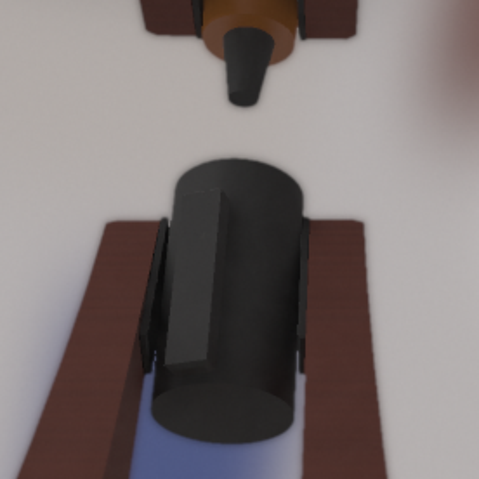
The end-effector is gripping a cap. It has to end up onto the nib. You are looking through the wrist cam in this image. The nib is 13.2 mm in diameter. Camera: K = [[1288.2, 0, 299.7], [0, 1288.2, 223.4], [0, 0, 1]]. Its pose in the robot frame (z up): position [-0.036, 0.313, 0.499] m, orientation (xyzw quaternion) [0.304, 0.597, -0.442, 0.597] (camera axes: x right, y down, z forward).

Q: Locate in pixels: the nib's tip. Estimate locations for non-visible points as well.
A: [243, 99]

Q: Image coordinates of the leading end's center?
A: [239, 194]

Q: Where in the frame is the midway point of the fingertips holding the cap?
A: [236, 234]

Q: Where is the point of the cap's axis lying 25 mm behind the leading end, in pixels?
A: [225, 378]

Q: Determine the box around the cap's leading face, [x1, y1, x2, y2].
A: [174, 156, 304, 229]

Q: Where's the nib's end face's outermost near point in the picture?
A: [243, 91]

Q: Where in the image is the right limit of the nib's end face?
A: [259, 101]

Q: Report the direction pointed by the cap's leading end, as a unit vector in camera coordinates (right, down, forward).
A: [0.04, -0.84, 0.55]

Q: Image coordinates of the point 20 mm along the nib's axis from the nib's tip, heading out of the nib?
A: [228, 244]

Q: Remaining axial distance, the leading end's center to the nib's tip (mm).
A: 11.3 mm

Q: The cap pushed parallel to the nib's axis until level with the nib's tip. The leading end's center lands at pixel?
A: [247, 116]

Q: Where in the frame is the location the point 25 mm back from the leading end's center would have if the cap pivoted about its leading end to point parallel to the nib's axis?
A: [220, 387]

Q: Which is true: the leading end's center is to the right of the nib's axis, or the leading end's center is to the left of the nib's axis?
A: Right

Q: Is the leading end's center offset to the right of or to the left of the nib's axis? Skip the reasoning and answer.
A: Right

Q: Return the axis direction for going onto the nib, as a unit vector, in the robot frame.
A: [-0.60, -0.79, 0.13]

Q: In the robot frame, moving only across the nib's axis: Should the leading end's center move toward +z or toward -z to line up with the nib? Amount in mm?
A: +z, 0.3 mm

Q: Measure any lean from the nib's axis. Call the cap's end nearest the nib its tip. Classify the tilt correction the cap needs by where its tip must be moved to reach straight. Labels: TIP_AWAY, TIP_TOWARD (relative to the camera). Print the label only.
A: TIP_TOWARD

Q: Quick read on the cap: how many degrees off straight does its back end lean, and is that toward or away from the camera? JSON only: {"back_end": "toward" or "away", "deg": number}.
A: {"back_end": "toward", "deg": 6}

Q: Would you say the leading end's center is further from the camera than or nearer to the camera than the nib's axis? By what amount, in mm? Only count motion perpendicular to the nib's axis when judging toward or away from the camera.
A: Further, 3.8 mm

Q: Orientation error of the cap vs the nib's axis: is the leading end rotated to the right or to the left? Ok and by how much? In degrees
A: Left, 1°
